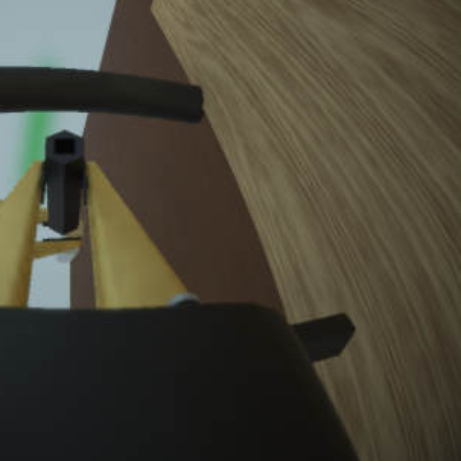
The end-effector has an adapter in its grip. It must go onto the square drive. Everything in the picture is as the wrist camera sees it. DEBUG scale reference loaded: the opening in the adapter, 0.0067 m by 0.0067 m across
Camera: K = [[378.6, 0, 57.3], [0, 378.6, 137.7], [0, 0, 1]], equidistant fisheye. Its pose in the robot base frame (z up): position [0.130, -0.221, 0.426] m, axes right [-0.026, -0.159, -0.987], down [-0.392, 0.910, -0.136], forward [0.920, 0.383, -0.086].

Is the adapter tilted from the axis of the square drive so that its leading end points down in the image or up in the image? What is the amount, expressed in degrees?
down, 19°

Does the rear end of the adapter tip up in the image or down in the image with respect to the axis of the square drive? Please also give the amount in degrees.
up, 19°

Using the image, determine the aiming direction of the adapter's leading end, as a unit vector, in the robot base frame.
[0.44, 0.89, -0.16]

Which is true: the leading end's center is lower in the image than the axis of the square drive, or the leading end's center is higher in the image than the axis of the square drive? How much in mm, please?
higher, 0.8 mm

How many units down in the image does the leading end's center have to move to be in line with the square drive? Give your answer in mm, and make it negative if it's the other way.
0.8

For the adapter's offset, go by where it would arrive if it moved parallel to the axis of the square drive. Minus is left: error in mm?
-6.4 mm

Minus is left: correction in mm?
6.4 mm

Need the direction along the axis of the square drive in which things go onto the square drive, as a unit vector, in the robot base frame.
[0.71, 0.70, -0.11]

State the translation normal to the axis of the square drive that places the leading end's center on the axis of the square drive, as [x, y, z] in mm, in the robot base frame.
[-0.7, -0.4, -6.4]

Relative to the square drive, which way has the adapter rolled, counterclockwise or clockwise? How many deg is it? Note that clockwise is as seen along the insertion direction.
counterclockwise, 1°
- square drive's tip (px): [76, 227]
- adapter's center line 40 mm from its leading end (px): [64, 164]
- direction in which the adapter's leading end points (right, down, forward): [0.01, 0.66, 0.75]
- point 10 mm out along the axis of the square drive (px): [78, 223]

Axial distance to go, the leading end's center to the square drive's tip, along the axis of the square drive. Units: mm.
Can't tell exactly from nearly end-on: about 3 to 21 mm. A look from the side would settle it.
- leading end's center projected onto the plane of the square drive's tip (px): [62, 225]
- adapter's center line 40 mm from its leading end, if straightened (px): [67, 201]
